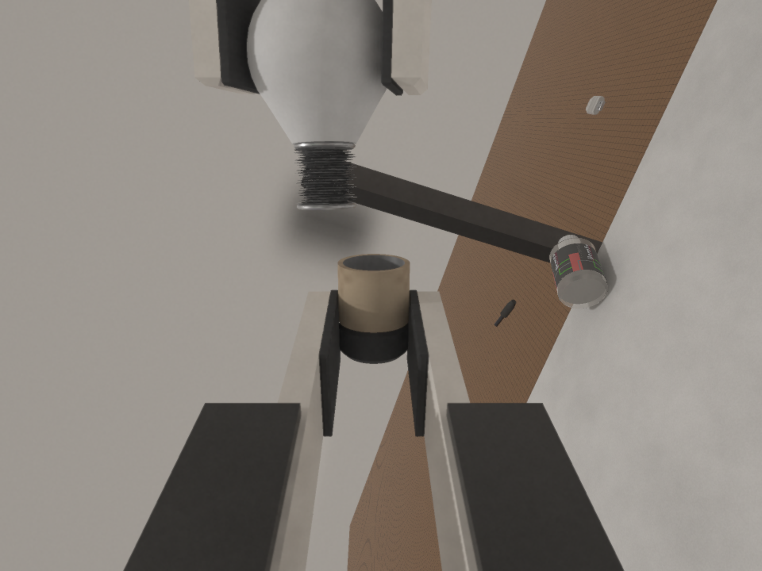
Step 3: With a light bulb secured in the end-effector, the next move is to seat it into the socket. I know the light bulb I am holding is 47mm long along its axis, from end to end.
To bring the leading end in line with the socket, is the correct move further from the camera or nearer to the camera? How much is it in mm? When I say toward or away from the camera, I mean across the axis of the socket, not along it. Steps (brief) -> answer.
Leading end at [327, 208], socket at [373, 262]
Gap along the axis ≈ 14.5 mm
Pushed straight in, it lands at [328, 270]
Its miss has a component of 7.2 px nearer to the camera
Scale that way ≈ 1.08 px/mm
Offset = 7.2 / 1.08 = 6.7 mm
So: 6.7 mm further
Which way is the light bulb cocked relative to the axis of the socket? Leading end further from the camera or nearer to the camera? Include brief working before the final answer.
If it were straight, the light bulb would be seen about 82° from end-on
It's seen about 87° from end-on
Its rear end leans 87 - 82 = 5° further from the camera, so its leading end points nearer to the camera
So: Nearer
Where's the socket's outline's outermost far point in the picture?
[372, 255]
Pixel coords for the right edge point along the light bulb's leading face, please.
[356, 207]
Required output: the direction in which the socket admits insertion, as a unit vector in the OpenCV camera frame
[0.00, 0.96, 0.30]
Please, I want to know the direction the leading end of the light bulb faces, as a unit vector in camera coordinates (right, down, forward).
[0.02, 0.98, 0.21]
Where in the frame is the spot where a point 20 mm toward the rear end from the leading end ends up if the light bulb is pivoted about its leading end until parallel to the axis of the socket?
[324, 114]
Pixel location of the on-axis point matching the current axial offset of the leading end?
[373, 203]
